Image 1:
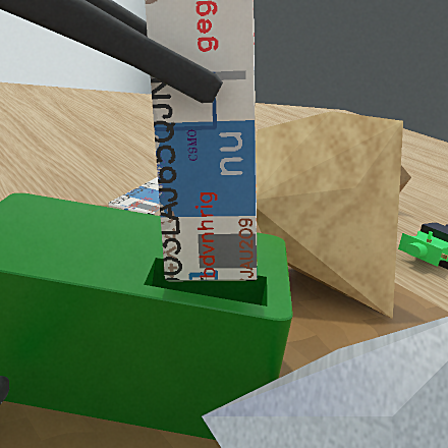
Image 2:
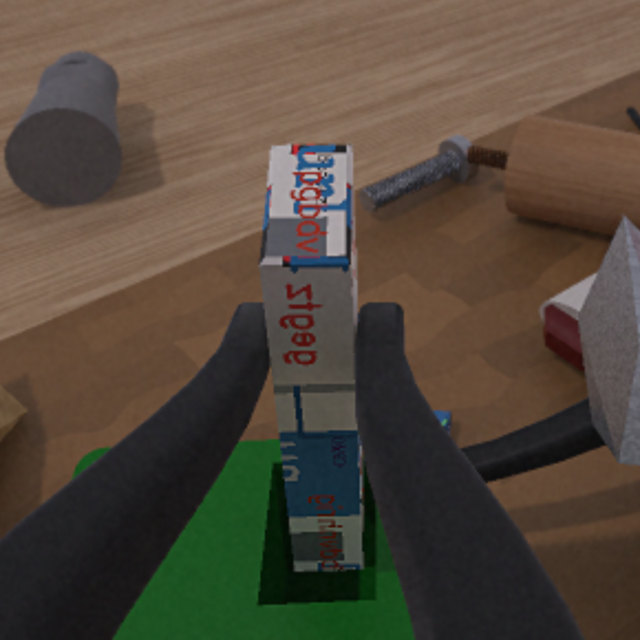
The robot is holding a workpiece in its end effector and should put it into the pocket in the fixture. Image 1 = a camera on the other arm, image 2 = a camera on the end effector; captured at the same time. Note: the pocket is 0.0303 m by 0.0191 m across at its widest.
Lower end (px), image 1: (212, 273)
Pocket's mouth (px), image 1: (208, 280)
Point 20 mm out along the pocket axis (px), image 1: (220, 205)
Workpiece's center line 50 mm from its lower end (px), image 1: (203, 66)
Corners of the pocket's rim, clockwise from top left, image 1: (155, 257), (266, 276), (267, 306), (143, 284)
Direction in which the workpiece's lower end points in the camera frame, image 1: [0.05, 0.93, 0.37]
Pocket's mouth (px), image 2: (320, 526)
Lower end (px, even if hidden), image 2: (330, 510)
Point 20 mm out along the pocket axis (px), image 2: (311, 439)
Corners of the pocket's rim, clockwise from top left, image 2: (272, 462), (375, 457), (376, 599), (257, 605)
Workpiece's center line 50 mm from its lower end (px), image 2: (316, 316)
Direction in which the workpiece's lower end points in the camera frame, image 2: [0.00, 0.78, 0.62]
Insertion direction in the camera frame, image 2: [0.04, 0.89, 0.46]
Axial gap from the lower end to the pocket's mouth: 3 mm
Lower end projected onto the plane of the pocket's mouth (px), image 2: (331, 522)
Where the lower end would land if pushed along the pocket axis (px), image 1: (210, 283)
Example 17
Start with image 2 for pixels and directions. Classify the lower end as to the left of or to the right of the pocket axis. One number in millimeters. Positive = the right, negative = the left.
+2
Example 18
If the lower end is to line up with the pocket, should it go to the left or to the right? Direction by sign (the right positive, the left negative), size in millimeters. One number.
-2
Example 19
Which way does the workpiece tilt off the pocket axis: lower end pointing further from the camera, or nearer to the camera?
Further
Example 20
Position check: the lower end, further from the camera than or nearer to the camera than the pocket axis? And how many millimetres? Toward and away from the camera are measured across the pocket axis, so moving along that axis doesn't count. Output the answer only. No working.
0 mm
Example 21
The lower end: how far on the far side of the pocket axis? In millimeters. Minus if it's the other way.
0
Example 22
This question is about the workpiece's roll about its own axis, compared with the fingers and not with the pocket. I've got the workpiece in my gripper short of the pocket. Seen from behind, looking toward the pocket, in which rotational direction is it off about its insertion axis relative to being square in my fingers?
Counter-clockwise
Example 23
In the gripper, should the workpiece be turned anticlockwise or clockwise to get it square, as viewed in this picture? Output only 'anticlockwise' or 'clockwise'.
clockwise
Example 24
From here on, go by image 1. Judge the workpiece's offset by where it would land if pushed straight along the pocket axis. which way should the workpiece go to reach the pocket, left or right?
left
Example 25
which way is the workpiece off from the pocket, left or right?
right
